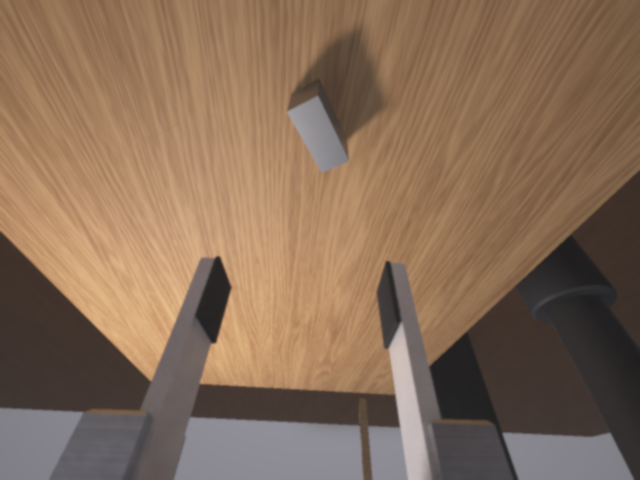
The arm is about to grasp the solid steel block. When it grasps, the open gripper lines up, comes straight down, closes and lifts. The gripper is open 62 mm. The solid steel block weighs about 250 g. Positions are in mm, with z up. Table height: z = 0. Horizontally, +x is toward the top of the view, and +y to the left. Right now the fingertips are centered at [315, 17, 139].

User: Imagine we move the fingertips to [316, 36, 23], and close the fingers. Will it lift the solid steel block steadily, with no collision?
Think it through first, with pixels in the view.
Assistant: Open fingertips: [241, 133] and [331, 136]
Their height above the table: 23 mm
Way in: a finger hits the solid steel block at [333, 127].
Answer: No

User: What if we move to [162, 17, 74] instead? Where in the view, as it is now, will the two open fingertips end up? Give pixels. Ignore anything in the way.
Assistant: [281, 314] and [347, 315]

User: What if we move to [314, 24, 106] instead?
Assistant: [230, 218] and [358, 221]
